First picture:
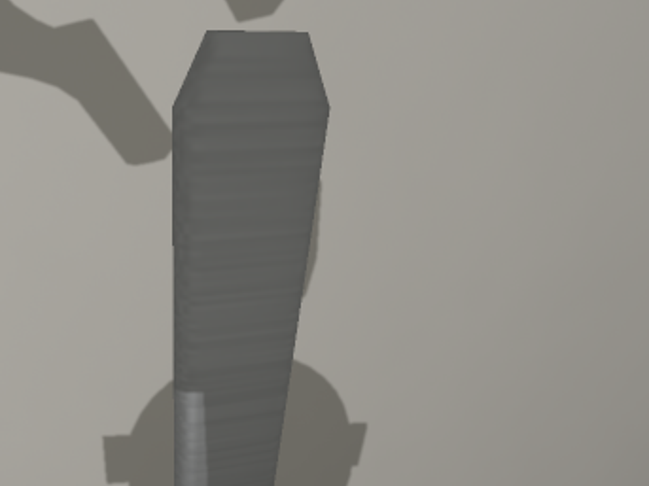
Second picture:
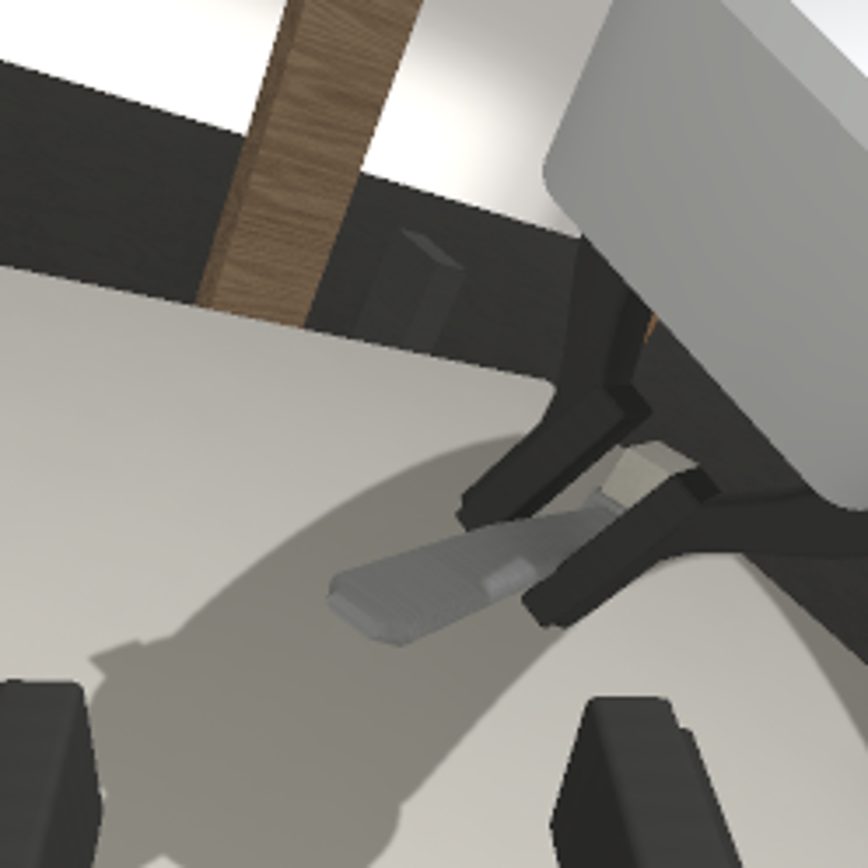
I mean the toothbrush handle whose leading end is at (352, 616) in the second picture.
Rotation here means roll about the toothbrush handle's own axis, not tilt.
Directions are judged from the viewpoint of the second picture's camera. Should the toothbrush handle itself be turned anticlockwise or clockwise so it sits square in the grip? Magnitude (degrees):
19° clockwise
